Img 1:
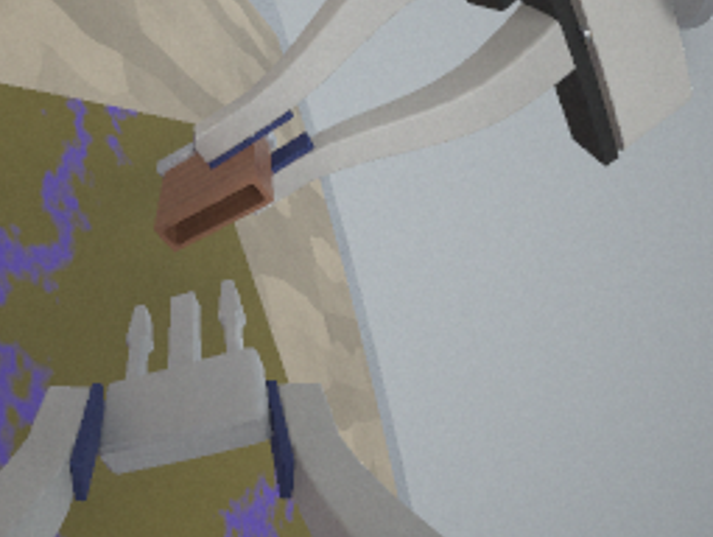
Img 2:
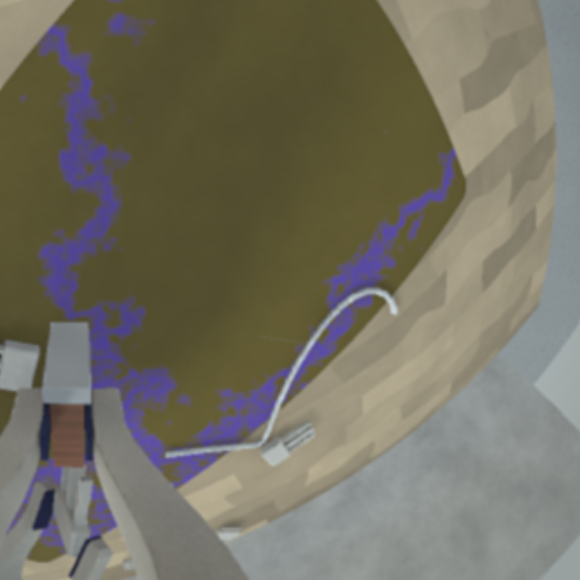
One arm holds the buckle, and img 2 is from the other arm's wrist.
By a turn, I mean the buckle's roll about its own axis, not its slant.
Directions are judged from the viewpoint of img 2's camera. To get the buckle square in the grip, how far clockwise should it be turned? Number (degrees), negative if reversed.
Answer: -18.1
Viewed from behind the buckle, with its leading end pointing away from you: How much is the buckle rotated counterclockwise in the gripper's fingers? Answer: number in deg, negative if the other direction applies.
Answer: 18.1
